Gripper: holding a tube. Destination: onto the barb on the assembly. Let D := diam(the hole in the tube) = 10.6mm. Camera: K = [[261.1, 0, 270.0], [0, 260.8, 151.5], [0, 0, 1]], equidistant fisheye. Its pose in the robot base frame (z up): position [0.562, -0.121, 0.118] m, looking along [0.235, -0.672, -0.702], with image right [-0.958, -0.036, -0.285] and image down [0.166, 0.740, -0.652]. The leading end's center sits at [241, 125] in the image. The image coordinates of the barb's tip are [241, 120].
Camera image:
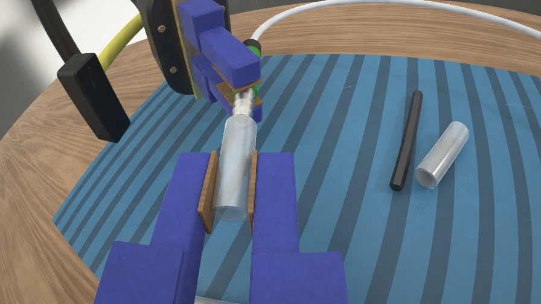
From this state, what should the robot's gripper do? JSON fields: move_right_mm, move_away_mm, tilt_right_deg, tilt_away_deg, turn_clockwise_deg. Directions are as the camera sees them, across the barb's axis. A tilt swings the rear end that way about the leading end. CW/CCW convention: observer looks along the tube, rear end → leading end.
{"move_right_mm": -0.1, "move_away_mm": 0.1, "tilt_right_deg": 0, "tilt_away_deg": 0, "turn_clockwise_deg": 0}
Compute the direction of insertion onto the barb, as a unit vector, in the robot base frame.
[0.00, -1.00, 0.09]
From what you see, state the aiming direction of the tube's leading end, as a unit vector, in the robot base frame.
[0.00, -1.00, 0.08]
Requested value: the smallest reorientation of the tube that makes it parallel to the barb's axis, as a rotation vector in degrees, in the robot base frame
[-1, 0, 0]
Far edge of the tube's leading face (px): [239, 135]
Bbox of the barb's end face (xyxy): [232, 114, 250, 126]
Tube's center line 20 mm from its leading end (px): [236, 162]
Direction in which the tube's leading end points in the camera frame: [0.02, -0.79, 0.61]
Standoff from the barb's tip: 3.2 mm
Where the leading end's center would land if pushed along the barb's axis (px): [241, 120]
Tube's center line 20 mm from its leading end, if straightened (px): [237, 162]
